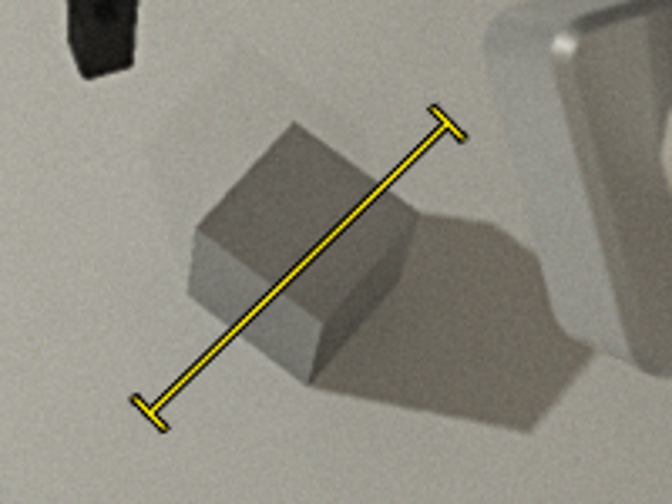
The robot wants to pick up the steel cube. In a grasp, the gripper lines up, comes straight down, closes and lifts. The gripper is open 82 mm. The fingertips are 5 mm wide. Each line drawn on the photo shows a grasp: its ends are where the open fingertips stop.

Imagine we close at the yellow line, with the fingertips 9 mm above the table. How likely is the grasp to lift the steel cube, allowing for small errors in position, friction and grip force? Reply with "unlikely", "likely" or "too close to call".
likely
